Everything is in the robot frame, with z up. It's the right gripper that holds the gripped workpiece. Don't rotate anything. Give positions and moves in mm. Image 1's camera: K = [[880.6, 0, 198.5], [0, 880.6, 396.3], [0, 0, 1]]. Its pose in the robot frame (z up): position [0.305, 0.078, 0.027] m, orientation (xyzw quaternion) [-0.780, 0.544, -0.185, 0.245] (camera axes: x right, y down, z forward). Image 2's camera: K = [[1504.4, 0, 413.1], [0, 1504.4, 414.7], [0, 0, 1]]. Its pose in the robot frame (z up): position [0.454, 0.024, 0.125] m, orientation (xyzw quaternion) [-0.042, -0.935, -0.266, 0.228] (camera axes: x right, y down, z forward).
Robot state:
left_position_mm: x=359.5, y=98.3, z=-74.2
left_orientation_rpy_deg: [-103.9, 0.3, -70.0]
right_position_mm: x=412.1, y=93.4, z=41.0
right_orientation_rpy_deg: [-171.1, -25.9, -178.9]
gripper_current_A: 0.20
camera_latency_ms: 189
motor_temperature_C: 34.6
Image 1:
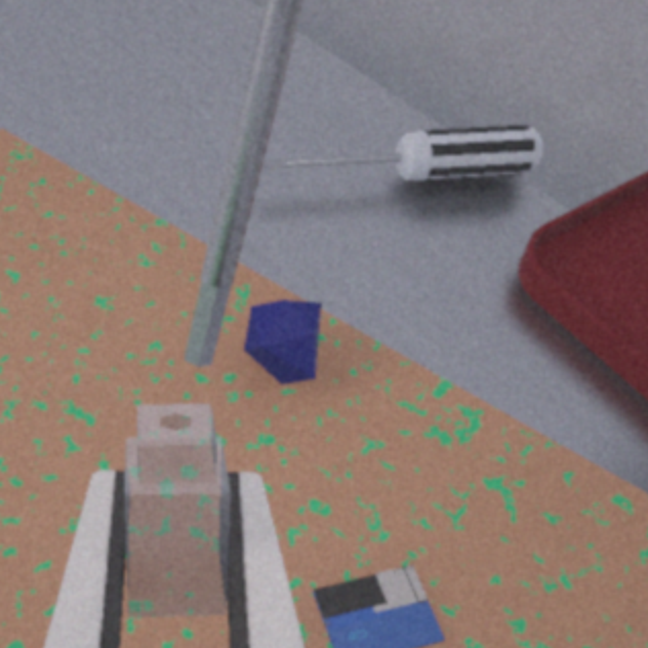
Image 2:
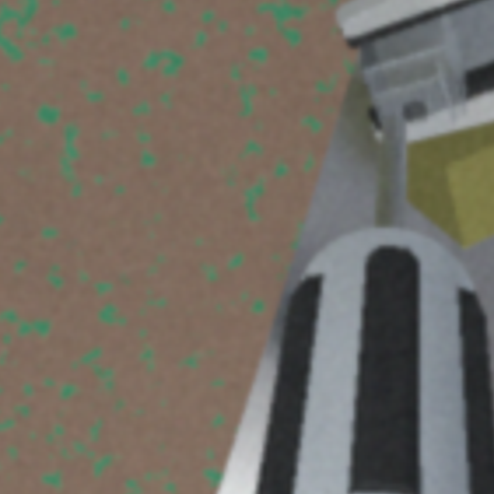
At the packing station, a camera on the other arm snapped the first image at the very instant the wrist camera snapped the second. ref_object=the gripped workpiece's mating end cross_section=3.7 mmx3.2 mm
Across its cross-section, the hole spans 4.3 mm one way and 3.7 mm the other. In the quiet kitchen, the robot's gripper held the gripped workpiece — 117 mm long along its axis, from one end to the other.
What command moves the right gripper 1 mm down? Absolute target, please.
x=412.1, y=93.4, z=40.0
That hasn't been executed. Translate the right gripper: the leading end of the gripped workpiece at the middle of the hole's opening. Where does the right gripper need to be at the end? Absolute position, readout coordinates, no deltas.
x=406.3, y=93.9, z=36.2
